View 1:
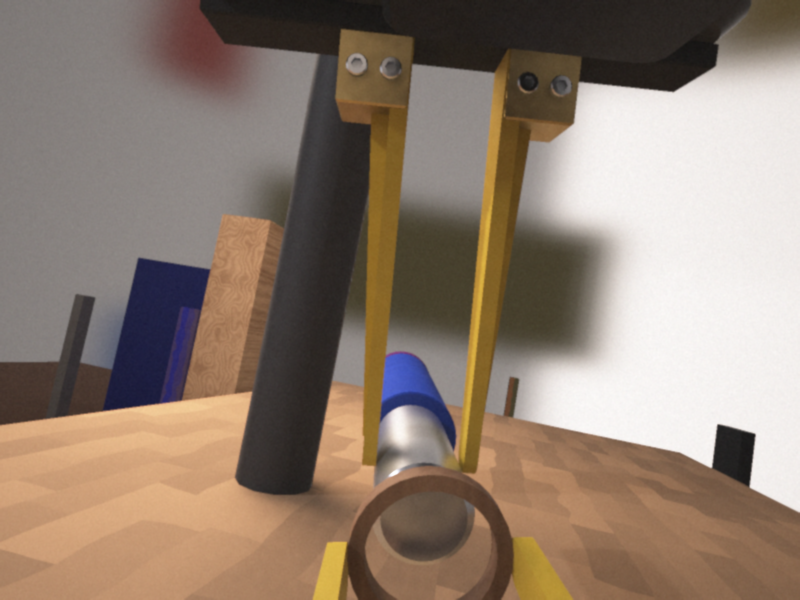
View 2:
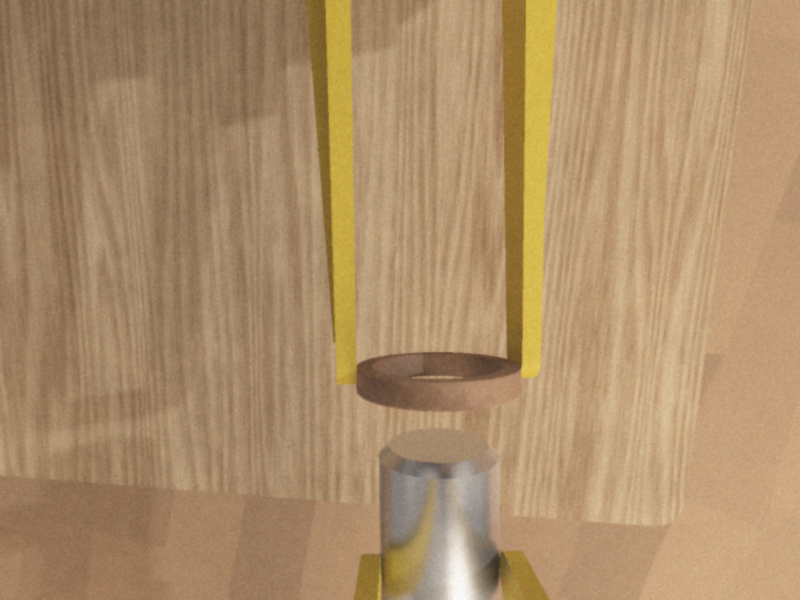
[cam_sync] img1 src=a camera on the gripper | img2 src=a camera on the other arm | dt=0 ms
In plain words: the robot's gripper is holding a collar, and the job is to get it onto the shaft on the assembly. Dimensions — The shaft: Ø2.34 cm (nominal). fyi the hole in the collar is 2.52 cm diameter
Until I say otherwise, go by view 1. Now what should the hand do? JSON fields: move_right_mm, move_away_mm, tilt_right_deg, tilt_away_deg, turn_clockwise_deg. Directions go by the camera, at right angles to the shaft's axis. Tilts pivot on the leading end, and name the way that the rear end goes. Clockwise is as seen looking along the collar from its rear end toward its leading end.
{"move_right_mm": 0.0, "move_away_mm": 0.1, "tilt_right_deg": 0, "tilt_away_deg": 0, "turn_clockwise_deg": 0}
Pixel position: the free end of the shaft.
[424, 518]
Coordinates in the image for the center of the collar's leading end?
[428, 543]
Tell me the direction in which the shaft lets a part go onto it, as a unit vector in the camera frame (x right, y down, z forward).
[-0.03, -0.03, 1.00]
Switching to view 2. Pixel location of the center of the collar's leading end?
[437, 389]
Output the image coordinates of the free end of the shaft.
[438, 443]
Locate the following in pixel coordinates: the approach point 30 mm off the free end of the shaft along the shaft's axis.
[436, 290]
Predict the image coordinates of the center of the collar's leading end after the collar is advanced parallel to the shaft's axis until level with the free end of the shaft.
[438, 443]
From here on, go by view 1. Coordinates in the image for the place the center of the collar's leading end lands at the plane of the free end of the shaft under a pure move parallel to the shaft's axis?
[424, 517]
